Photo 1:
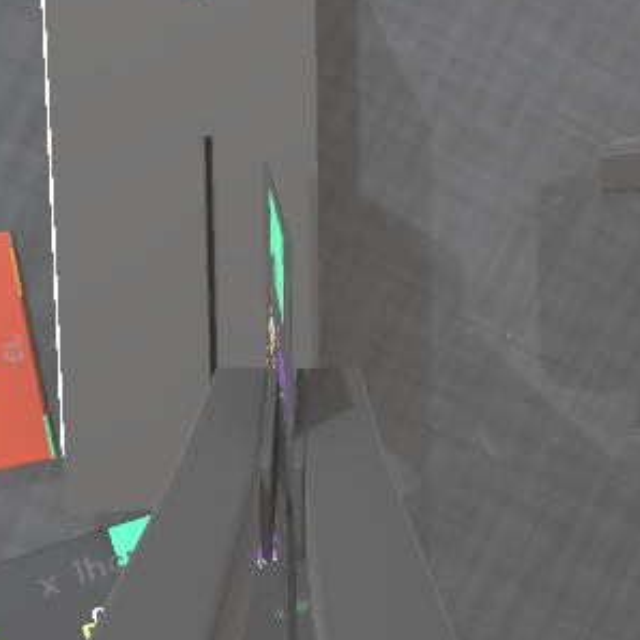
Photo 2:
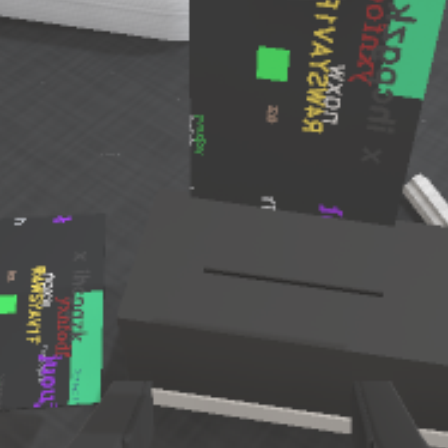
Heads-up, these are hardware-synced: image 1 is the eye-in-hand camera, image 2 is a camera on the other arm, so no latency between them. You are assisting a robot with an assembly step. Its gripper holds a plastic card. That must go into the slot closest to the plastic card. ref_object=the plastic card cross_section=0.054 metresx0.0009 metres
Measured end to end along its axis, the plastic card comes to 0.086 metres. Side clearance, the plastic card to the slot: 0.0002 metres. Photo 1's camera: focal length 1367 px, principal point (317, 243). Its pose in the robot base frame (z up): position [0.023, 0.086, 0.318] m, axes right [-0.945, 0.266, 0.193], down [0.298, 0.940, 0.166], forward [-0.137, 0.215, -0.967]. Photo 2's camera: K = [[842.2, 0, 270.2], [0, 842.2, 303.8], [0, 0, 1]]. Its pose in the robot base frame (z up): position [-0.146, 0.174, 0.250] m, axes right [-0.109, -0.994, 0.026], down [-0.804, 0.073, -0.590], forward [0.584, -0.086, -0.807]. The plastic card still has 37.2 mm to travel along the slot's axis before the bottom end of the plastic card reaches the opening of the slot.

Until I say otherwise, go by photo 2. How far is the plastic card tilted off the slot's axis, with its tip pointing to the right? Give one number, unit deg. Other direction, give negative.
-2
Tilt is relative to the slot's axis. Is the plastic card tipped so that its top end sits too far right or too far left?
right
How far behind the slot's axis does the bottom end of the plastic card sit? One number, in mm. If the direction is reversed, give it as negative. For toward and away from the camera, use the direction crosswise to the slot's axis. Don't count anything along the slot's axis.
-5.4
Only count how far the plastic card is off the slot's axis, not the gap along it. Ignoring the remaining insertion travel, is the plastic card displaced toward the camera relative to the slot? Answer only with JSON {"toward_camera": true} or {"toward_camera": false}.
{"toward_camera": true}
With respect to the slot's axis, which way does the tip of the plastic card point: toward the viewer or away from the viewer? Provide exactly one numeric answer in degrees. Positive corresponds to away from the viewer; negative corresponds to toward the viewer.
-7
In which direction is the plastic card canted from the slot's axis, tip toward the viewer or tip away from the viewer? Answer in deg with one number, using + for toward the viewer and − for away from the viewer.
7
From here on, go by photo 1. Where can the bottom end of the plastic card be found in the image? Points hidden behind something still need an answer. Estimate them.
(268, 316)
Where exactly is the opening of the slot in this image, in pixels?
(212, 273)
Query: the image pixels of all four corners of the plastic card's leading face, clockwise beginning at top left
(263, 170), (268, 170), (273, 457), (268, 457)
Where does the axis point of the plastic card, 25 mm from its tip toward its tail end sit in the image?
(273, 349)
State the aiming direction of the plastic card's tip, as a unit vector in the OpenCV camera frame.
[-0.06, -0.15, 0.99]
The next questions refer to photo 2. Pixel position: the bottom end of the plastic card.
(292, 211)
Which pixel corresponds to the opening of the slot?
(291, 281)
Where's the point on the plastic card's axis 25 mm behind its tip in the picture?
(300, 131)
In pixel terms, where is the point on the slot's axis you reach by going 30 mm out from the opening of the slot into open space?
(296, 214)
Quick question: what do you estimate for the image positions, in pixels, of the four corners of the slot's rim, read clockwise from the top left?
(206, 268), (378, 292), (378, 295), (205, 271)
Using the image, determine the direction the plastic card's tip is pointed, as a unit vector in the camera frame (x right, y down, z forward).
[-0.06, 0.68, 0.73]
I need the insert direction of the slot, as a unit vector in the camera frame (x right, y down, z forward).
[-0.03, 0.59, 0.81]
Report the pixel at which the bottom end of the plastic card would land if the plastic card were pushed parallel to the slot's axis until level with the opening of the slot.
(286, 296)
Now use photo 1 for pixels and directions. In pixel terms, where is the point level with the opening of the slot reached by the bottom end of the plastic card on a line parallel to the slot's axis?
(239, 276)
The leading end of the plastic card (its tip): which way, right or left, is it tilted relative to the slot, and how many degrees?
Right, 7°
